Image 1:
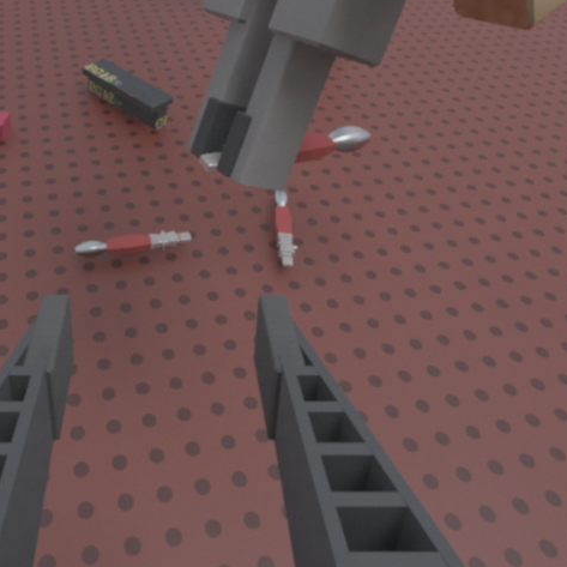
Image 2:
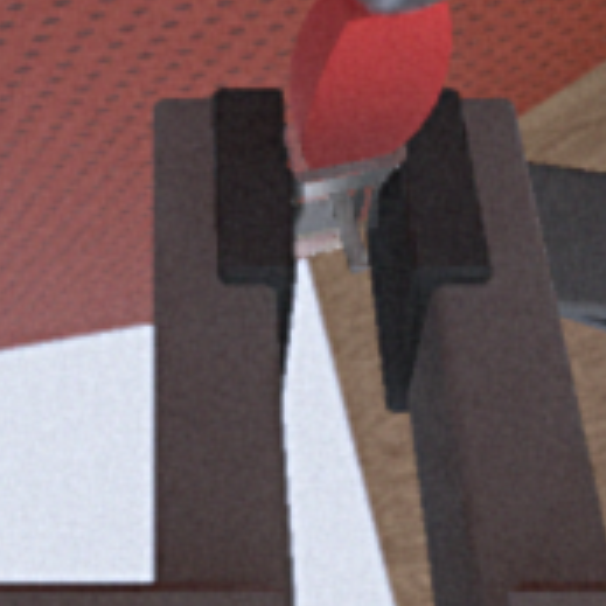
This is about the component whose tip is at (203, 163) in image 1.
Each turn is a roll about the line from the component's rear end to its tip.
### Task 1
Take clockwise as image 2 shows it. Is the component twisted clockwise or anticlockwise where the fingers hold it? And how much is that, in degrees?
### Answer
12.5° anticlockwise
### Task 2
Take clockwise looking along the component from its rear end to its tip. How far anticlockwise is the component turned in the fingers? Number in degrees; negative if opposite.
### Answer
12.5
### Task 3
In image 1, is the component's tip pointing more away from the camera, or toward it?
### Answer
toward
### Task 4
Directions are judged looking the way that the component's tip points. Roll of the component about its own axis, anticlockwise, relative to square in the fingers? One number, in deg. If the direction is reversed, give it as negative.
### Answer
12.5
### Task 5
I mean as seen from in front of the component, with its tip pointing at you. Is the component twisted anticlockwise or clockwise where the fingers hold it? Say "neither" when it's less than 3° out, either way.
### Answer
clockwise
